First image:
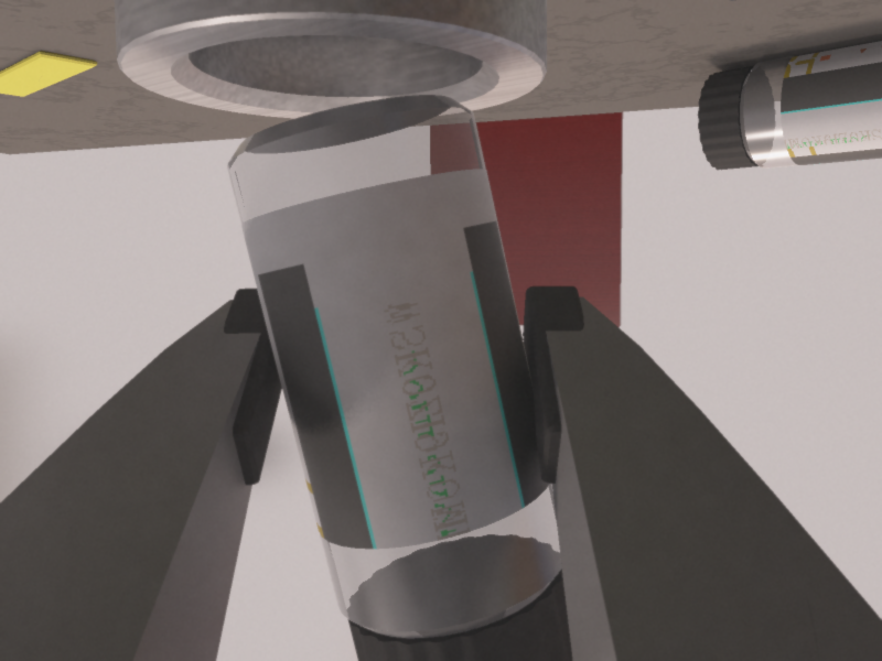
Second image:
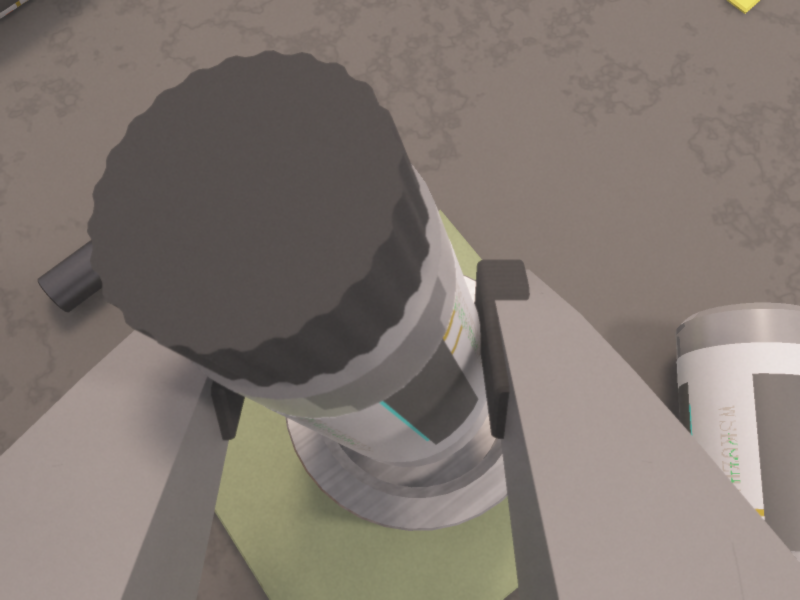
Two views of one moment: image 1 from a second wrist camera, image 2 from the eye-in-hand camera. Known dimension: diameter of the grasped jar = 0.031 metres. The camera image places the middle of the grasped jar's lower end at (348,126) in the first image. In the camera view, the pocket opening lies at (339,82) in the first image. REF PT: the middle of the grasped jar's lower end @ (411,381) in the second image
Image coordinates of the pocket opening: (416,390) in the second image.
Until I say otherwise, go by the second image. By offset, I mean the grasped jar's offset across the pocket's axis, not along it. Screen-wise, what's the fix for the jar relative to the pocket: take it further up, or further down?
Take it further down on the screen.

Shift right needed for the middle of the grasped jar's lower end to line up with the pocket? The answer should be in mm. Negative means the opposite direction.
0.9

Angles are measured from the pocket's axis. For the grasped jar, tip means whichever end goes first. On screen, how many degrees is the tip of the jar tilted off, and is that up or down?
2°, down

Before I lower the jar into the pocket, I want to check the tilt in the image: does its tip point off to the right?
Yes

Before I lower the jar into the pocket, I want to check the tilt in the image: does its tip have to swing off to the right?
No
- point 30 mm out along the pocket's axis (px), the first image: (344,325)
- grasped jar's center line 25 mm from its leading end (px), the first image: (394,321)
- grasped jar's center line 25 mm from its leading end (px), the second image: (377,343)
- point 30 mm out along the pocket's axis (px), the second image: (418,351)
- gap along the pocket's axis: 5.2 mm
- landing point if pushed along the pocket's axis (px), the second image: (411,386)
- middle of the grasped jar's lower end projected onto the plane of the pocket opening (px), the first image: (347,83)

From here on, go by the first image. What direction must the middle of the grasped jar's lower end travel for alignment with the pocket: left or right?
left
